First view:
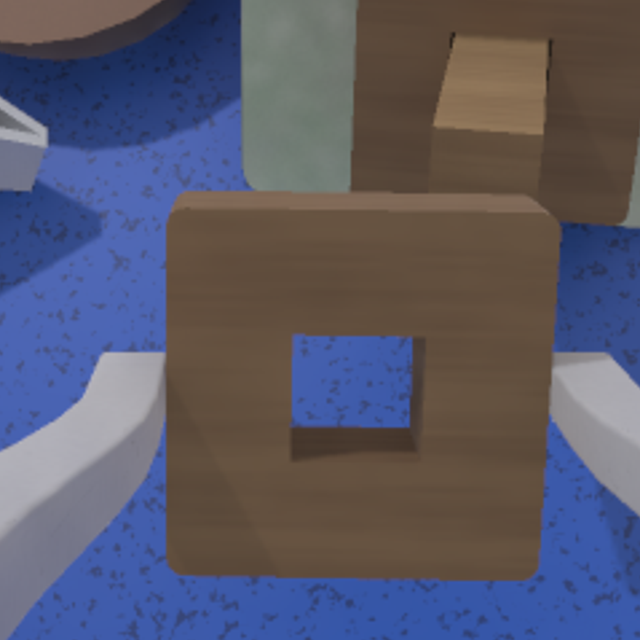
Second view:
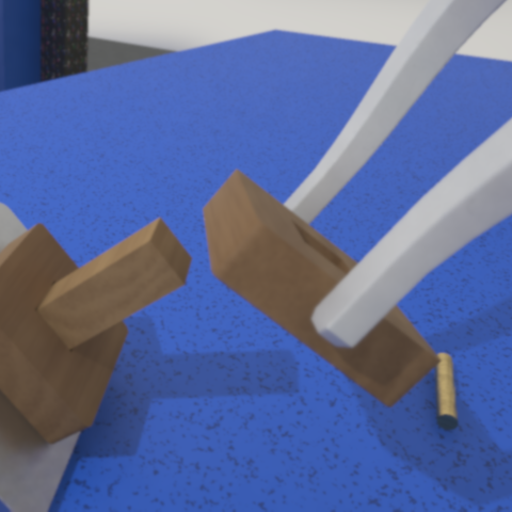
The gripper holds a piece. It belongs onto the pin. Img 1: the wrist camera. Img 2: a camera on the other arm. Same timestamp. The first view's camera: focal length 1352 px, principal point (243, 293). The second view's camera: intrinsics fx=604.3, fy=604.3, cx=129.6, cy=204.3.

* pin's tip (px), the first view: (483, 181)
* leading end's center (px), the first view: (350, 368)
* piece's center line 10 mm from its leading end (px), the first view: (356, 394)
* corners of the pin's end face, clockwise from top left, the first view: (432, 126), (543, 135), (532, 235), (425, 225)
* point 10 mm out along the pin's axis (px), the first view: (478, 216)
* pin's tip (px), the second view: (172, 249)
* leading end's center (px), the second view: (283, 295)
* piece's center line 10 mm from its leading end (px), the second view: (317, 259)
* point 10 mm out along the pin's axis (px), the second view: (207, 228)
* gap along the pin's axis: 19.0 mm
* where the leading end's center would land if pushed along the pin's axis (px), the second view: (208, 334)
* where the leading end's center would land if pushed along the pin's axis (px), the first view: (371, 292)
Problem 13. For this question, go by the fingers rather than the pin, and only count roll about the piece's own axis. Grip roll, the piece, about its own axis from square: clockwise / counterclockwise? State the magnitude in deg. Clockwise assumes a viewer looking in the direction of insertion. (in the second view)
clockwise, 1°
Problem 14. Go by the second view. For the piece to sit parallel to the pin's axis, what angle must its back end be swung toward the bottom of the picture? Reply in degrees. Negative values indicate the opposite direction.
18
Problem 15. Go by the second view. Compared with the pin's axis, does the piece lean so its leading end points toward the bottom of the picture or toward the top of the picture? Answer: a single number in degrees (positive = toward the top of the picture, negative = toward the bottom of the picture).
-18
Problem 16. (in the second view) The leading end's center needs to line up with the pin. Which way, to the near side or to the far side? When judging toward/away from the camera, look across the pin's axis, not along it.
far side
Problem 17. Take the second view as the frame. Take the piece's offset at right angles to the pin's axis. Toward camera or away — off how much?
5.7 mm toward the camera.
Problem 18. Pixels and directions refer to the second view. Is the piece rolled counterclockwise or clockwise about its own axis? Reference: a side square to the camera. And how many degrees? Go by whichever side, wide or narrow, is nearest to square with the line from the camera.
counterclockwise, 23°
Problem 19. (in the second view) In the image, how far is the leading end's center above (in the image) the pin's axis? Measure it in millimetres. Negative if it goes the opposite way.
-20.2
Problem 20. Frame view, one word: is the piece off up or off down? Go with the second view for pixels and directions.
down
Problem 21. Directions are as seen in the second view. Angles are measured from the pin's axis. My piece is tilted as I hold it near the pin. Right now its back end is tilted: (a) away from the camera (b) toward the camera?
a
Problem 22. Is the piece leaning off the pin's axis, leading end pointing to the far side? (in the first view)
yes
